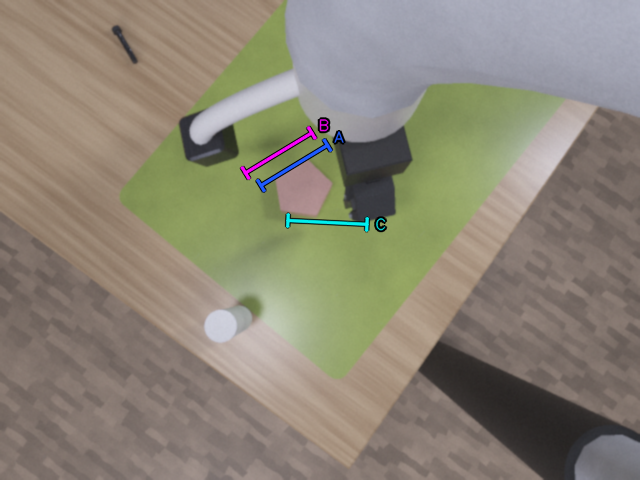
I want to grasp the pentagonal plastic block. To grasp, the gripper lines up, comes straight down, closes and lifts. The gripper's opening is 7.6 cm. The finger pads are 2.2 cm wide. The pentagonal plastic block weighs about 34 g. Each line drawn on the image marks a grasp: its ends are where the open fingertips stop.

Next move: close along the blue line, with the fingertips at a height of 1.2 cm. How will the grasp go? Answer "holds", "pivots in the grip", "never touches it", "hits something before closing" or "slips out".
holds

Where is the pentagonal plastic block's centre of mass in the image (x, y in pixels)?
[302, 190]
